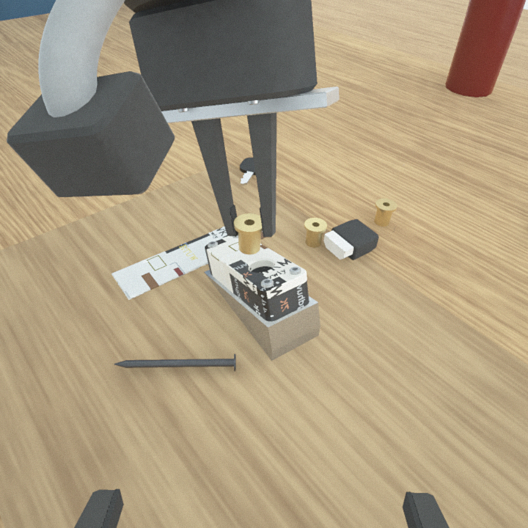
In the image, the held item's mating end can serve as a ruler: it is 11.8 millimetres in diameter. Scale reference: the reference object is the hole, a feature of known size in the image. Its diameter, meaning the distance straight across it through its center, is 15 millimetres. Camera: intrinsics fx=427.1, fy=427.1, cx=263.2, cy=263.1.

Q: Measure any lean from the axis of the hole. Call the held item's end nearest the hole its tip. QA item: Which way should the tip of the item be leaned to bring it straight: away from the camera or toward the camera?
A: The tip should be leaned 14° toward the camera.
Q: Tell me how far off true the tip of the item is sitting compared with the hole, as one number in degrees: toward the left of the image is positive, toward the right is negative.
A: 8°
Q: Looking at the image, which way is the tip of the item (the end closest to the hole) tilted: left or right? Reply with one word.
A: left
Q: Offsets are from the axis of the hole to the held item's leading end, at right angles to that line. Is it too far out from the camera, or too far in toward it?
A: Too far in toward the camera, 8.4 mm.
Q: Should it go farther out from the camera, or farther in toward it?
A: Farther out from the camera, 8.4 mm.
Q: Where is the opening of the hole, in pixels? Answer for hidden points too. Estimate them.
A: (261, 265)
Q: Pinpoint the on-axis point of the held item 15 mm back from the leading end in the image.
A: (249, 225)
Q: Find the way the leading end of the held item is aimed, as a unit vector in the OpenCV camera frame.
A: [-0.02, 0.75, 0.66]
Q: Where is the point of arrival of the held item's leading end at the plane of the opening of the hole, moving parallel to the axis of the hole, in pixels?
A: (254, 273)
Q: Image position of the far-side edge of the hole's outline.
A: (259, 259)
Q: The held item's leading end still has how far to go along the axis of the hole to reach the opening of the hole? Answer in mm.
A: 16.3 mm
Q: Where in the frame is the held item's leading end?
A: (249, 247)
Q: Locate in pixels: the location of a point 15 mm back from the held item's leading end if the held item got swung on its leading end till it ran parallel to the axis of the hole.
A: (245, 222)
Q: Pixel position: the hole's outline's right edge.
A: (273, 262)
